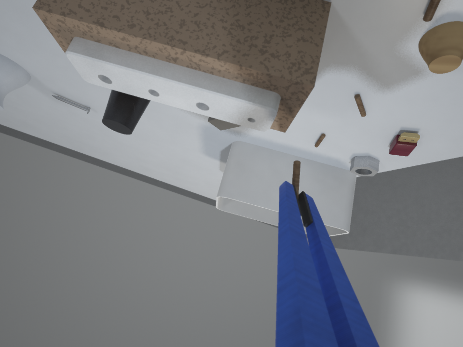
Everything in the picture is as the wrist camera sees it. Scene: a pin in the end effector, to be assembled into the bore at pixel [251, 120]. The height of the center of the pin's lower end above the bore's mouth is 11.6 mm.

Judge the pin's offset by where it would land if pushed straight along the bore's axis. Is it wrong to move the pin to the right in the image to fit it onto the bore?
Yes
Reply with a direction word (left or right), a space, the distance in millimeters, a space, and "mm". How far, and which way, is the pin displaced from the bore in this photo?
right 31.3 mm
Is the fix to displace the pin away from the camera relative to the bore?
No
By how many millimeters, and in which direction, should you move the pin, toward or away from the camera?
16.4 mm toward the camera
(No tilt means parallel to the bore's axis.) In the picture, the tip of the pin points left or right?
left
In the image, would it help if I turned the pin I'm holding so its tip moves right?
Yes
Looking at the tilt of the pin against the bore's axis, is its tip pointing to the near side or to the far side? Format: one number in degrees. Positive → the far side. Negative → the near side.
-4.2
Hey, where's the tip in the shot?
(297, 161)
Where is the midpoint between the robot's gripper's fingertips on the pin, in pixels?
(295, 190)
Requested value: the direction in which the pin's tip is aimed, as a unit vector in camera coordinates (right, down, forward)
[0.12, -0.96, 0.24]
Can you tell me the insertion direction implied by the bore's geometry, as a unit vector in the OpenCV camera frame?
[0.26, -0.92, 0.29]
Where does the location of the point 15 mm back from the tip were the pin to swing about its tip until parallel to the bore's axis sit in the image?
(292, 184)
